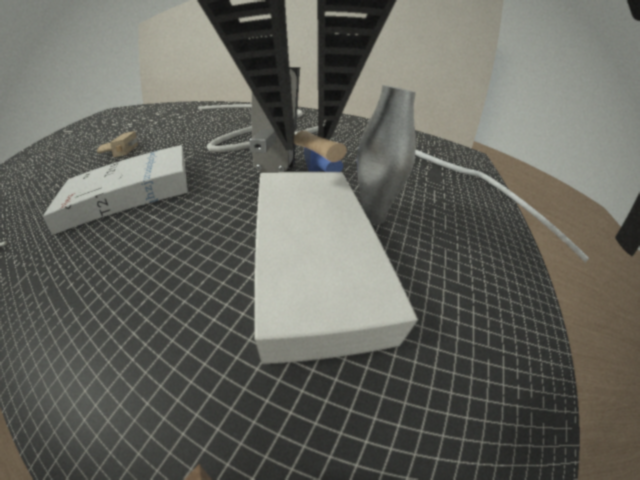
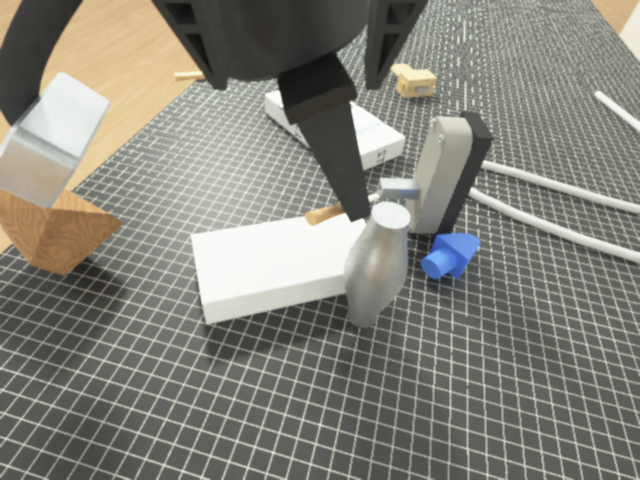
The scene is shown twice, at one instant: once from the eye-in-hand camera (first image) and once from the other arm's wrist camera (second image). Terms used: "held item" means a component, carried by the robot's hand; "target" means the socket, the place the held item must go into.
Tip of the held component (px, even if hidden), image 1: [291, 133]
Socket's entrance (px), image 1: [257, 146]
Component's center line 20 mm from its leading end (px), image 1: [305, 139]
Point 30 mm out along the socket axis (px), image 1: [240, 163]
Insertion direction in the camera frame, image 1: [0.11, -0.63, 0.77]
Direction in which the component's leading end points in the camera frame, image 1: [-0.47, -0.51, 0.72]
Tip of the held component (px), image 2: [376, 196]
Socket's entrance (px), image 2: [379, 188]
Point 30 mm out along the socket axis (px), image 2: [335, 186]
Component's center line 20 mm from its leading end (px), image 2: [352, 204]
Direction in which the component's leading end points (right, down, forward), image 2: [0.78, -0.30, 0.54]
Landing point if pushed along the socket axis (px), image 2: [389, 196]
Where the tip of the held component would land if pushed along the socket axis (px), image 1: [294, 130]

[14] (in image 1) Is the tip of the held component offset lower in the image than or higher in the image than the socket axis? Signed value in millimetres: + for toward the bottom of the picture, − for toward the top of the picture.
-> -10.4

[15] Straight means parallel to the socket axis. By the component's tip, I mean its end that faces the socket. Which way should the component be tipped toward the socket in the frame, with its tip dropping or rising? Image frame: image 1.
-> rising

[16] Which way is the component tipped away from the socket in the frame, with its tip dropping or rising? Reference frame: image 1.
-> dropping

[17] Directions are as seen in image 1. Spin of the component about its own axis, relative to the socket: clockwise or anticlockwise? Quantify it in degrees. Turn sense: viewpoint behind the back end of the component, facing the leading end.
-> Can't tell exactly from this view: probably between 1.0° anticlockwise and 37.0° anticlockwise. A closer look or another angle would help.

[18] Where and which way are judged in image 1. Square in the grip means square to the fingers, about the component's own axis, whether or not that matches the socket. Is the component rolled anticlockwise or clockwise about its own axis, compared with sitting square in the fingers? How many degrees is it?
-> Hard to tell from this view: somewhere between 11.0° clockwise and 25.0° anticlockwise. I'd look again from closer, or from another side.

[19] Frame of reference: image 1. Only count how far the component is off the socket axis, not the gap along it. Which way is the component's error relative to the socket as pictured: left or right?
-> Right

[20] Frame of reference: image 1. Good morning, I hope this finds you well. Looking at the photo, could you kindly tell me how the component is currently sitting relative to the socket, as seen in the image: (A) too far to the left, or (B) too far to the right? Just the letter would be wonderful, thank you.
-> B
